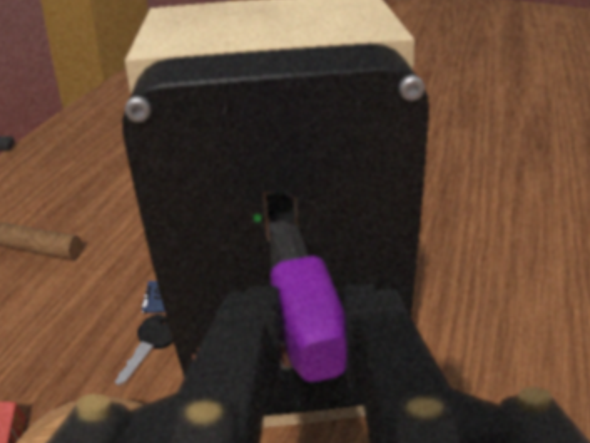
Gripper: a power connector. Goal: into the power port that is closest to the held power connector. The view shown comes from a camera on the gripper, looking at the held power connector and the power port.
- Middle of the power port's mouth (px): [281, 215]
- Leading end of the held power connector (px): [283, 243]
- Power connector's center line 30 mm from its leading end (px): [312, 327]
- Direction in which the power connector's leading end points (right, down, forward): [-0.25, -0.44, 0.86]
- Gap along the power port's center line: 11.9 mm
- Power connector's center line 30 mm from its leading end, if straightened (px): [294, 329]
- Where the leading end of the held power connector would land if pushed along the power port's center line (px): [280, 215]

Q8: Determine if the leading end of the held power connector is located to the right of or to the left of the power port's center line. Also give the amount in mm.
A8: Left, 0.2 mm

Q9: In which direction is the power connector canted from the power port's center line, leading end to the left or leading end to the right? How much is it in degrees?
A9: Left, 7°

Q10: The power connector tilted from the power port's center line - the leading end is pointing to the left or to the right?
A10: Left
